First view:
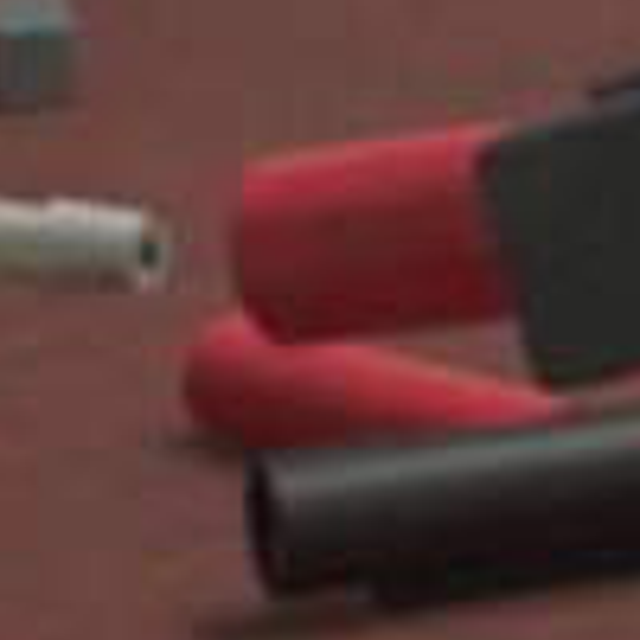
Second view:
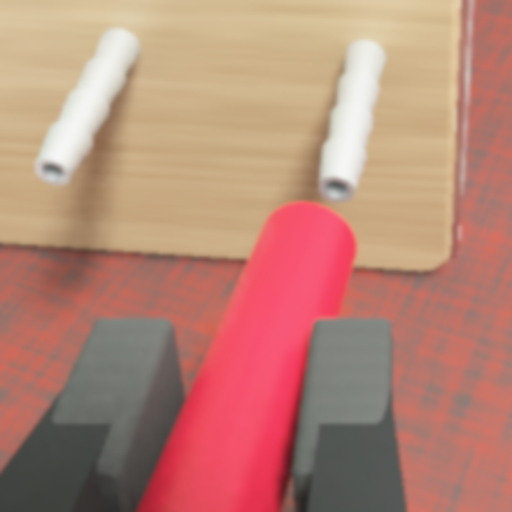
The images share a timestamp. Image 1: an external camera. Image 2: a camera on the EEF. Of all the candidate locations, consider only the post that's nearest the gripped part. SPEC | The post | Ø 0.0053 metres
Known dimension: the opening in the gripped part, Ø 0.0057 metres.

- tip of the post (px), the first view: (149, 253)
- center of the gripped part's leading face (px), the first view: (276, 254)
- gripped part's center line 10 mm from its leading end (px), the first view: (433, 233)
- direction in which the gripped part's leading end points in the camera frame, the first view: [-0.88, 0.21, 0.42]
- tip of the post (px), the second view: (336, 189)
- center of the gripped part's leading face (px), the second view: (309, 241)
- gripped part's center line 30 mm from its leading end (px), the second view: (228, 463)
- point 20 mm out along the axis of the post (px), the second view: (306, 328)
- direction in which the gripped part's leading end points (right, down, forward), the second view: [0.14, -0.58, 0.80]
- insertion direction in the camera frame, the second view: [0.10, -0.71, 0.69]
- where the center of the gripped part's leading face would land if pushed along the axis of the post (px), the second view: (323, 184)
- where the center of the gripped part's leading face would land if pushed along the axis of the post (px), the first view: (135, 247)
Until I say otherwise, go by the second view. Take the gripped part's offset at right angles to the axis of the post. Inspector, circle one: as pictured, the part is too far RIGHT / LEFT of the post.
Left
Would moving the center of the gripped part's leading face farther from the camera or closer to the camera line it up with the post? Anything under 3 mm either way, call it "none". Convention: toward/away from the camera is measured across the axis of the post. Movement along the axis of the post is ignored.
none
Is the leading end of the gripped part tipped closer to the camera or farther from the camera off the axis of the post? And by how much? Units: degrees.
farther, 9.0°
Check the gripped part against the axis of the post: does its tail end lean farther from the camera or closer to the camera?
closer
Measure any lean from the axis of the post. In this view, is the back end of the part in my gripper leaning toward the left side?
Yes
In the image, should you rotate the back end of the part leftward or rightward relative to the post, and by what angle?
Rightward, 4.2°
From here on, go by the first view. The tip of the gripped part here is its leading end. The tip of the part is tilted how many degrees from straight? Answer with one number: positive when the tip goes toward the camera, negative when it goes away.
-4.3°
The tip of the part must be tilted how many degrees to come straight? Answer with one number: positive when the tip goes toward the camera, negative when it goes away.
+4.3°
